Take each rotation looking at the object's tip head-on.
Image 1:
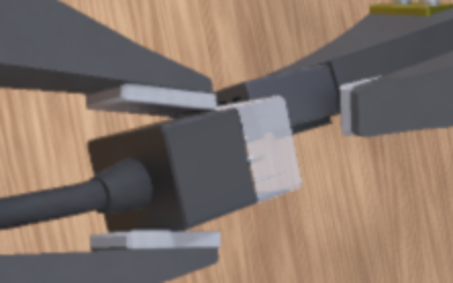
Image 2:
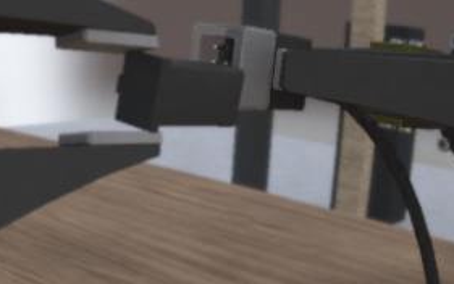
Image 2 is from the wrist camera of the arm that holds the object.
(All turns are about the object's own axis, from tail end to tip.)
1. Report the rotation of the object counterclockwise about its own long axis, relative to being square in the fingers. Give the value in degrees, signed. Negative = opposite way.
17.3
